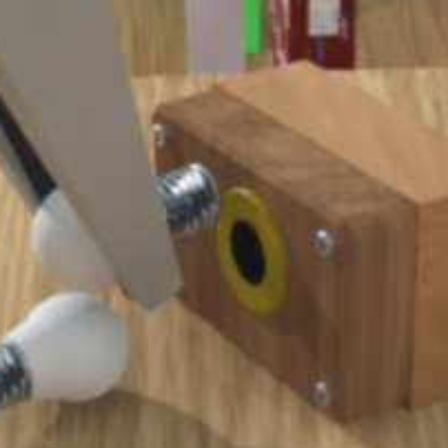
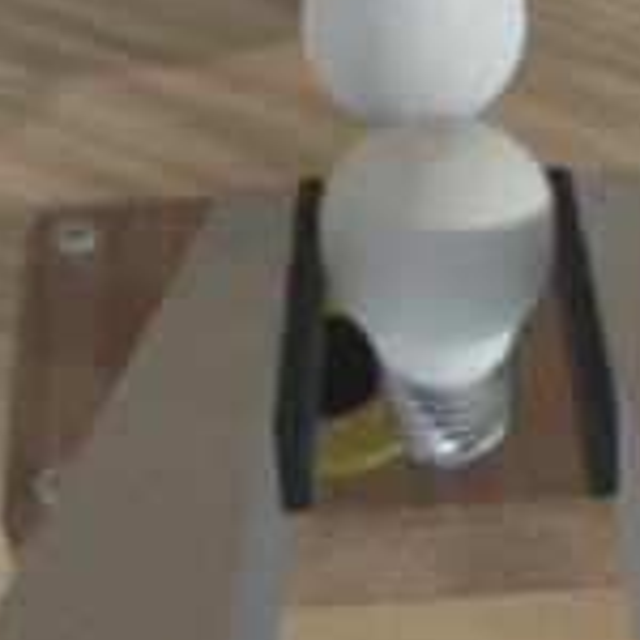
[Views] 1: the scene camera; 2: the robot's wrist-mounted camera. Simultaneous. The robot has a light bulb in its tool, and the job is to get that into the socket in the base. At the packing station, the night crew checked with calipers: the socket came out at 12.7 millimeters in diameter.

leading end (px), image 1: (204, 194)
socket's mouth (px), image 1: (247, 252)
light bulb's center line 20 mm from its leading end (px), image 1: (112, 228)
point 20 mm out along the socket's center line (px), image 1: (151, 280)
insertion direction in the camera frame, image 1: [0.85, -0.31, 0.42]
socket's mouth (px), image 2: (323, 364)
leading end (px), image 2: (446, 413)
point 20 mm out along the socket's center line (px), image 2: (322, 231)
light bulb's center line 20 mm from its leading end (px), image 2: (439, 271)
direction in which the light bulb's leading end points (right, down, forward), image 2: [0.03, 0.72, 0.70]
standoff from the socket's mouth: 2.4 mm
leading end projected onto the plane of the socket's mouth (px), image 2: (445, 427)
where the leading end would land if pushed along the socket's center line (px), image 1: (215, 191)
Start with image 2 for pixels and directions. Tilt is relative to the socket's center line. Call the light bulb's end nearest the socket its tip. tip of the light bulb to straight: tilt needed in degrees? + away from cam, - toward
+2.5°
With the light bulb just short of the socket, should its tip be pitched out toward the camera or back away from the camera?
Back away from the camera
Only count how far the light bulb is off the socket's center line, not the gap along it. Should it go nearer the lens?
No
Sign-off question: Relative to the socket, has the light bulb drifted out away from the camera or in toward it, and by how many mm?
In toward the camera, 6.9 mm
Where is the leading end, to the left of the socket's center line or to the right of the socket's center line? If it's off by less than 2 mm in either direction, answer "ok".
right
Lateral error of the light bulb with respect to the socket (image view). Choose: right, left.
Right
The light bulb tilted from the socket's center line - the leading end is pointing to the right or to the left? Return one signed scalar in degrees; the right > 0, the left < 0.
+4.1
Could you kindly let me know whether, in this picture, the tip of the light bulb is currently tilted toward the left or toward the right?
The tip is tilted toward the right.
